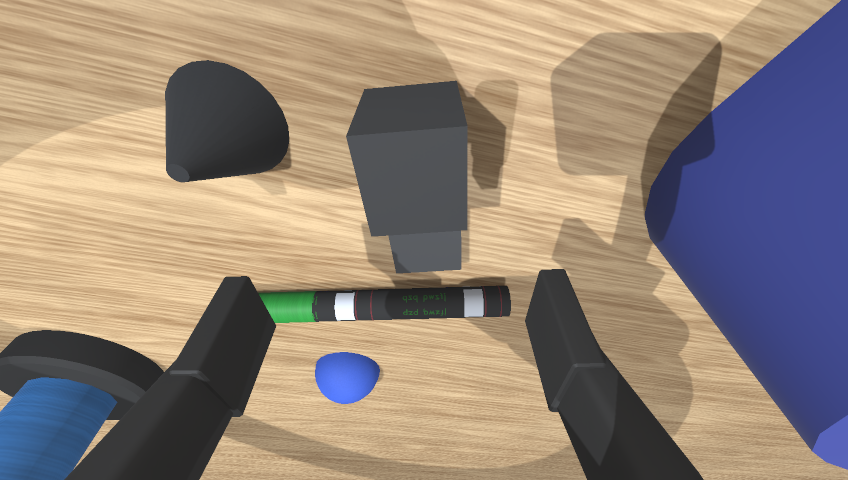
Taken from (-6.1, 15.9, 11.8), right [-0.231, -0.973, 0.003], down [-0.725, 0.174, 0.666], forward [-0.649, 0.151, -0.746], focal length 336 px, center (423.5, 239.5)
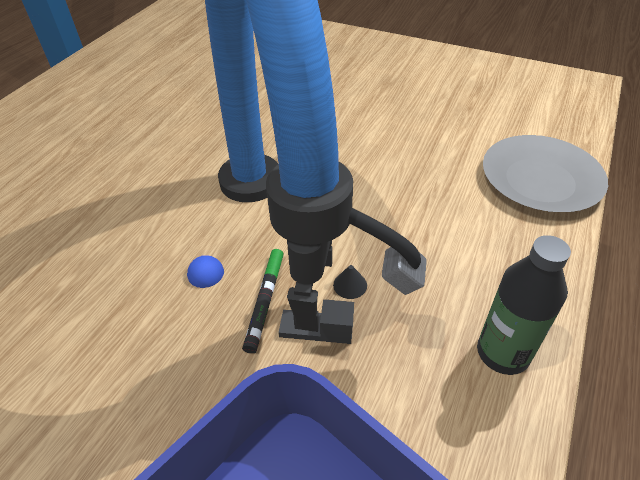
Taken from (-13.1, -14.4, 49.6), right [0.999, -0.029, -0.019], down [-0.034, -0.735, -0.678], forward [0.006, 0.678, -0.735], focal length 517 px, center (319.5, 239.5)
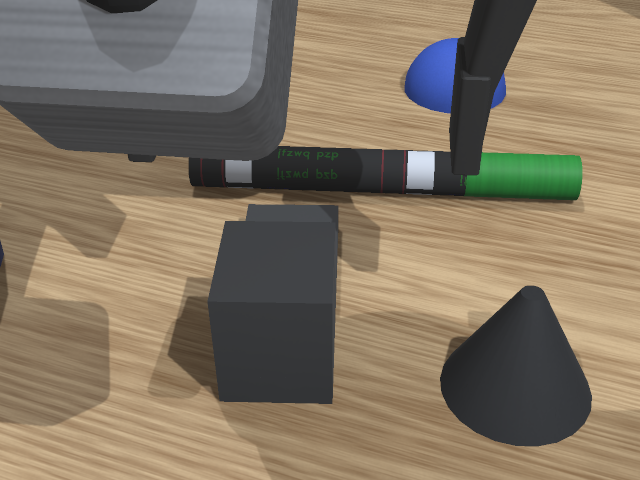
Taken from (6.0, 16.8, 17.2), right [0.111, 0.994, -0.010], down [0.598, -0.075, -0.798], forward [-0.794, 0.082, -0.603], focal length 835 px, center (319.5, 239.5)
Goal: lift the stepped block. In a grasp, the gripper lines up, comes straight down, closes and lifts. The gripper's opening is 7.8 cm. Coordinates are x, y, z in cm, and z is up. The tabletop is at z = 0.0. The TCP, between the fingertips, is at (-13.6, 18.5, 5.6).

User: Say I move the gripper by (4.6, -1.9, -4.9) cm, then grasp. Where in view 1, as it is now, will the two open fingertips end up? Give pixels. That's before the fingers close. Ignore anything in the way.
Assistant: (295, 73) and (552, 64)

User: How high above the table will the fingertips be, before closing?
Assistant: 0.7 cm

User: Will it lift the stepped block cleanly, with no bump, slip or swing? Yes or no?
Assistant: Yes
